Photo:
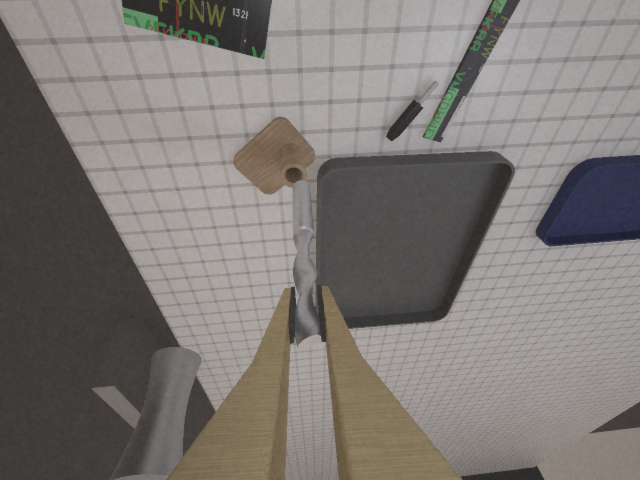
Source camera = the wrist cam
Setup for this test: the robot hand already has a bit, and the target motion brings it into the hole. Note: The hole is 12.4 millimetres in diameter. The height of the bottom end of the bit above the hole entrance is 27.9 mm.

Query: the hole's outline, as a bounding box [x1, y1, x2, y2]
[285, 168, 302, 183]

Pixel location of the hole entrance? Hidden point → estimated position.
(293, 176)

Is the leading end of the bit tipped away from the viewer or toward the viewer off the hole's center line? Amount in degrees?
away, 2 deg

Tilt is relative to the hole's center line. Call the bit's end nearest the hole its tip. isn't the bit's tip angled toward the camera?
no

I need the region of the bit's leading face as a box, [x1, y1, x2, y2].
[294, 181, 308, 193]

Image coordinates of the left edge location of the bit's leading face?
(294, 188)

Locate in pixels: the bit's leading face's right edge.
(308, 186)

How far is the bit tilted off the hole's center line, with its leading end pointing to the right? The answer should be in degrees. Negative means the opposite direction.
+2

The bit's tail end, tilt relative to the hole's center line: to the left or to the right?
left

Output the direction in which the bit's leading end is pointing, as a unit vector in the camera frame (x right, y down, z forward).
[-0.05, -0.63, 0.78]

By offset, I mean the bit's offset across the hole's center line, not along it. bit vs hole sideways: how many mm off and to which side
4 mm, right

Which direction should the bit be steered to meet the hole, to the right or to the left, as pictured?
It should be steered to the left.

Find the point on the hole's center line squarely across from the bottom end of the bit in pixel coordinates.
(295, 197)

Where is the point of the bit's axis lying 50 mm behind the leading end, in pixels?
(303, 235)

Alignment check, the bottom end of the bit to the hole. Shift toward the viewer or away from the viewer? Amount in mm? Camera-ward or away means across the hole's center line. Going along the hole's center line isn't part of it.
away, 7 mm

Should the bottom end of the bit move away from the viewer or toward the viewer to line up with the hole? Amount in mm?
away, 7 mm

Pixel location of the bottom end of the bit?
(301, 187)

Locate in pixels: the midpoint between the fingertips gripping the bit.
(306, 293)

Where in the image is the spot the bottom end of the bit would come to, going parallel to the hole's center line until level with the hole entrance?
(298, 167)
